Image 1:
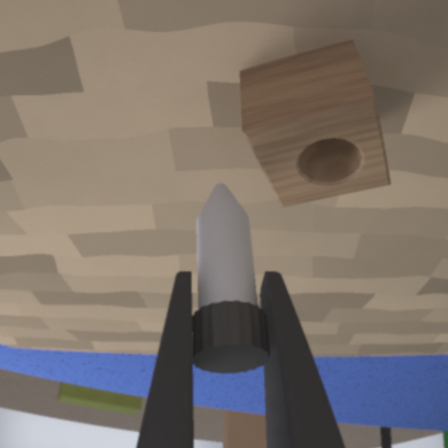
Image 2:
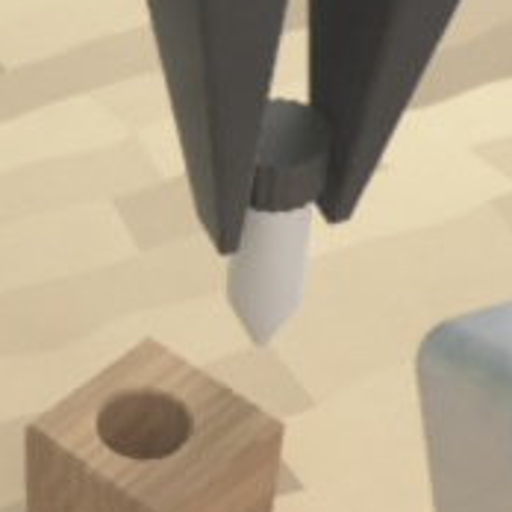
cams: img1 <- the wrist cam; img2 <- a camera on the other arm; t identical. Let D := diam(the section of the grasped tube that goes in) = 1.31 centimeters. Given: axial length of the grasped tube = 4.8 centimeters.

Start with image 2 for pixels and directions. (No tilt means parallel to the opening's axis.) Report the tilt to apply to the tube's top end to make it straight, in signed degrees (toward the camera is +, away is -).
-4°
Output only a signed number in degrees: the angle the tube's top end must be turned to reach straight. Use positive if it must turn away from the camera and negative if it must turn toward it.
4
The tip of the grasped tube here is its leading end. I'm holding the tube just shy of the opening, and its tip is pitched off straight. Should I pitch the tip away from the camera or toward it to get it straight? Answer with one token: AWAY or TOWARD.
TOWARD
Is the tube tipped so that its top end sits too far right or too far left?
left
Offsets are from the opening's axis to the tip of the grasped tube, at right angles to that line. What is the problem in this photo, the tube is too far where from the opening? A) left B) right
B
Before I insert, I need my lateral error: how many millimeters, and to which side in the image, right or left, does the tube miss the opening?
18.8 mm, right
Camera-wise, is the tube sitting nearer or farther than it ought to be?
farther
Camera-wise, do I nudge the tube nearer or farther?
nearer
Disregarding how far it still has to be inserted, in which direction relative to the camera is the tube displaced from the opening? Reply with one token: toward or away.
away
